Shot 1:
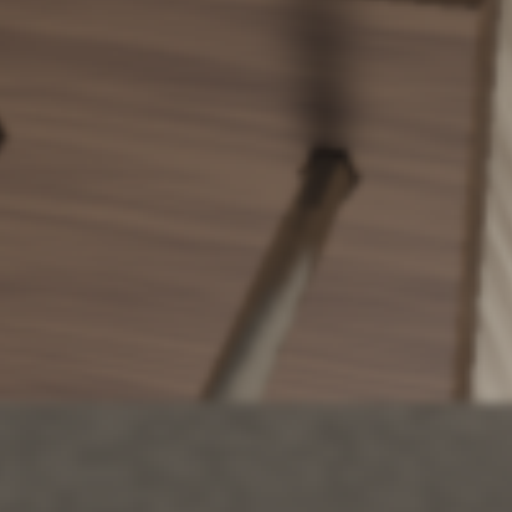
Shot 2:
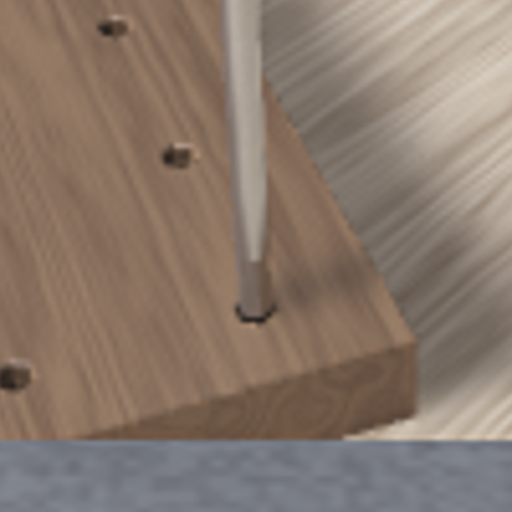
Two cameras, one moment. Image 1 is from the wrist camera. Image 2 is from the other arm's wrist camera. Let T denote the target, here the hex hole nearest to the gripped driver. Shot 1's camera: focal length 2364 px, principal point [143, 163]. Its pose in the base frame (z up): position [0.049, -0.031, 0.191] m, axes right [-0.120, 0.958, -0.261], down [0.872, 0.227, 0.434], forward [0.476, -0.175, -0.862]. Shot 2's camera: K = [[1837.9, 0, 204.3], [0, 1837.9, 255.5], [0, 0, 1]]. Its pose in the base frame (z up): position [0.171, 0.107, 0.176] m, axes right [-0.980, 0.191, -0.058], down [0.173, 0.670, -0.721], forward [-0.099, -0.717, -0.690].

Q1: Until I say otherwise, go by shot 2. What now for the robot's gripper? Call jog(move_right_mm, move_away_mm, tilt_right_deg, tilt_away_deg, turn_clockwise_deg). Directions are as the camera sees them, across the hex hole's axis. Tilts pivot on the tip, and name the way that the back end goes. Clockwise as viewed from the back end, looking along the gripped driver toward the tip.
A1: jog(0.0, 0.0, 0, 0, 0)
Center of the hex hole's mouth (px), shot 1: [329, 173]
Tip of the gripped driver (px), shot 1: [328, 174]
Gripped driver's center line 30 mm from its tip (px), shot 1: [250, 352]
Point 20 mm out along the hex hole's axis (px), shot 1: [279, 286]
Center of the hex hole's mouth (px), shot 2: [255, 309]
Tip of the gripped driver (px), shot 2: [255, 308]
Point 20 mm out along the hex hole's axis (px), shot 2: [248, 188]
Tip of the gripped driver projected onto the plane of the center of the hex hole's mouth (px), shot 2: [255, 309]
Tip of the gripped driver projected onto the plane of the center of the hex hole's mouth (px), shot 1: [329, 173]
